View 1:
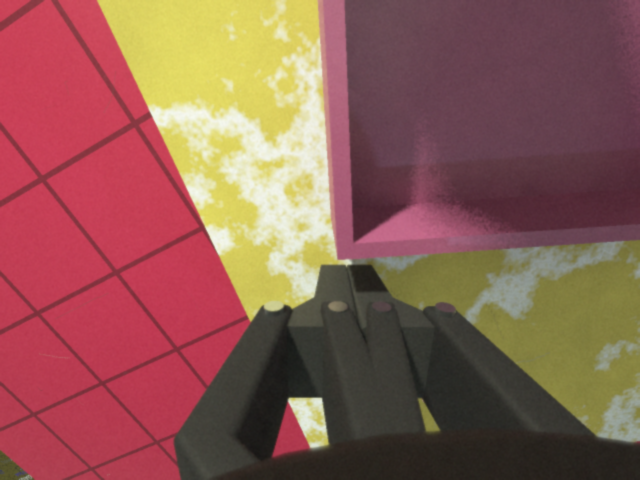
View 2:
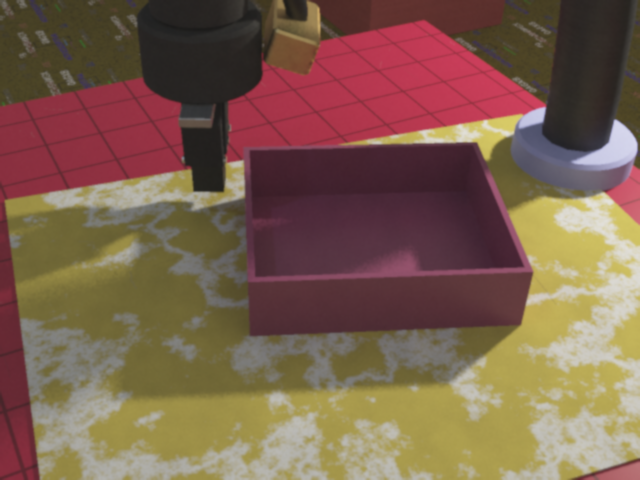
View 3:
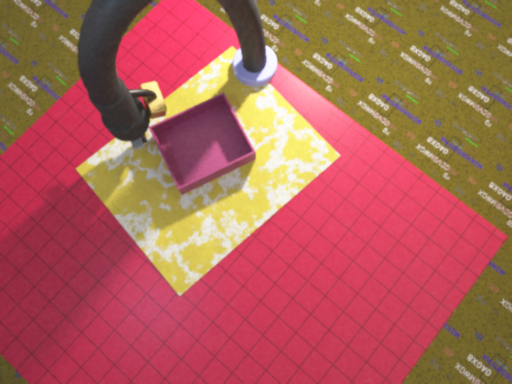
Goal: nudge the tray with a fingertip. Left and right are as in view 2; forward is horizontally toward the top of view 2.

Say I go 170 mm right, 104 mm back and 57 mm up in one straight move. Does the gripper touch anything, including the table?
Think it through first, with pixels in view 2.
Path of the gripper's tip: (209, 184) to (495, 212)
Height above the table: 14 mm to 71 mm
After 13 mm, a finger hits the tray at (243, 147).
Answer: Yes
